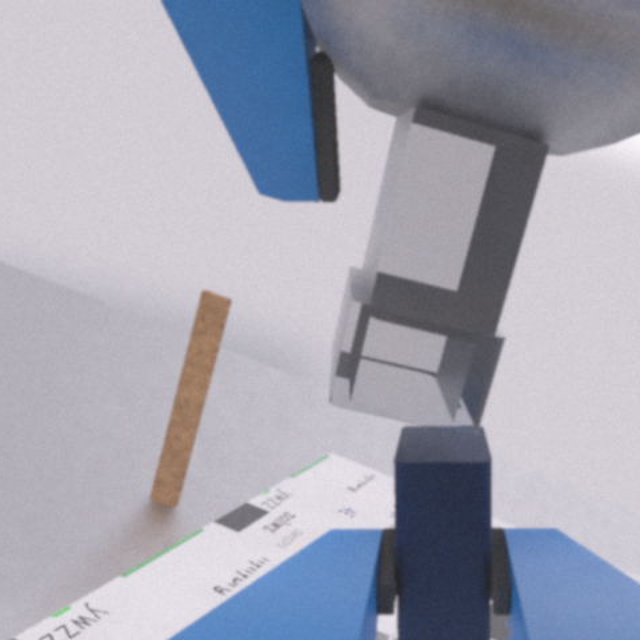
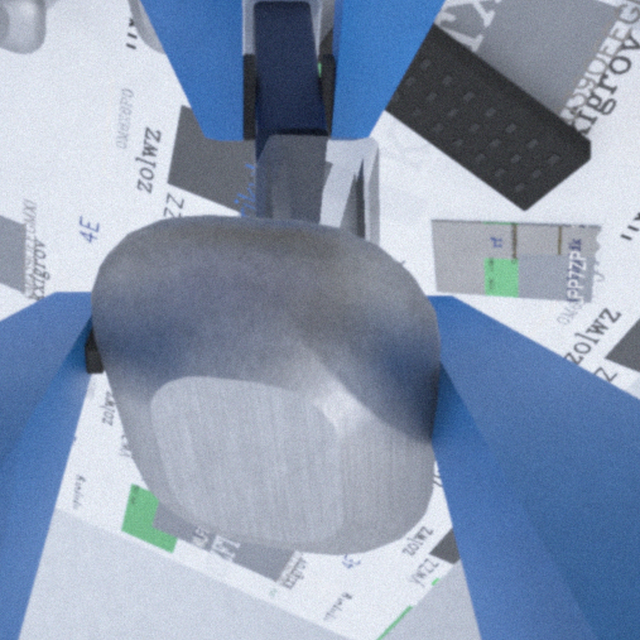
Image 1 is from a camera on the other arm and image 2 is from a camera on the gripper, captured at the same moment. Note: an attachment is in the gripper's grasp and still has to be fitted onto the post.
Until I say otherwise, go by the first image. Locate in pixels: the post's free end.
[442, 442]
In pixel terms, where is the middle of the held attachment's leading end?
[396, 388]
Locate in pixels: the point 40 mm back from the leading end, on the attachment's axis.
[484, 42]
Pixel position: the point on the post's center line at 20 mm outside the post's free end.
[441, 279]
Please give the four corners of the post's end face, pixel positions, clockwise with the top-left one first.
[402, 426], [483, 425], [493, 461], [392, 462]
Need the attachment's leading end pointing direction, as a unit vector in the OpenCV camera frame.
[-0.25, 0.91, 0.33]
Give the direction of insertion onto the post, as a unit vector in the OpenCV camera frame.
[0.01, 0.97, 0.24]
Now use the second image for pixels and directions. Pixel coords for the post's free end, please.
[289, 182]
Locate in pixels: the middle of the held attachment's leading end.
[327, 211]
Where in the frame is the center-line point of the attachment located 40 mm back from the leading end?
[269, 399]
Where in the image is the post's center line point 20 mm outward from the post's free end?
[296, 269]
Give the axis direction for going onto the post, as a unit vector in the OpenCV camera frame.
[-0.02, -0.69, 0.72]
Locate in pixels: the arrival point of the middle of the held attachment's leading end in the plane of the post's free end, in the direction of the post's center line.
[323, 184]
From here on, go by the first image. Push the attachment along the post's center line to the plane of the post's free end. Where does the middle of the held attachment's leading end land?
[397, 441]
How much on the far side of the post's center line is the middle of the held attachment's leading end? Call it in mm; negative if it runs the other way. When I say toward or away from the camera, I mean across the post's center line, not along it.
0.4
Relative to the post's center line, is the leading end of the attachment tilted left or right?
Left
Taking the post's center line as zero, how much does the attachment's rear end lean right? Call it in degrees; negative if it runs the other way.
15.0
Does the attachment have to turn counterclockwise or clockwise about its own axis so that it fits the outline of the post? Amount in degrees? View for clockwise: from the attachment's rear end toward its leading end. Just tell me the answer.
Clockwise, 7.4°
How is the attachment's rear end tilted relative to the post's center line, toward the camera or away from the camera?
Toward
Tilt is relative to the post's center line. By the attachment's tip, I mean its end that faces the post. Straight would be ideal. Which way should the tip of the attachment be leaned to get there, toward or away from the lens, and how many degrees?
Toward the lens, 6.4°
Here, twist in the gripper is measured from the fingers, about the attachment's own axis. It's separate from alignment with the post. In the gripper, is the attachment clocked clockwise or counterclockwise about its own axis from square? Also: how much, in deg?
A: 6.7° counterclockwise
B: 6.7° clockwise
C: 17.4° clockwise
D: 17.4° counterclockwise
A
